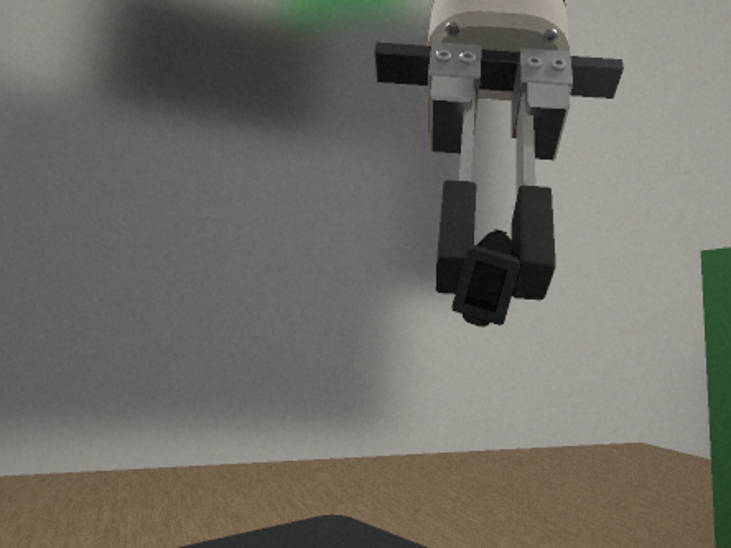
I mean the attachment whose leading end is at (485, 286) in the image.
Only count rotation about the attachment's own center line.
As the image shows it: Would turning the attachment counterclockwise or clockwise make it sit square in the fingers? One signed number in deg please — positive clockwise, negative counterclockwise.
-12
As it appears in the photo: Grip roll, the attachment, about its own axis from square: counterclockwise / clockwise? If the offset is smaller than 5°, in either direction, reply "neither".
Clockwise
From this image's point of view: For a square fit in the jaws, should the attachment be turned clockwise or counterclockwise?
Counterclockwise
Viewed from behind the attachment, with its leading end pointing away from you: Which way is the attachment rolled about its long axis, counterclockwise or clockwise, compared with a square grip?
Counterclockwise
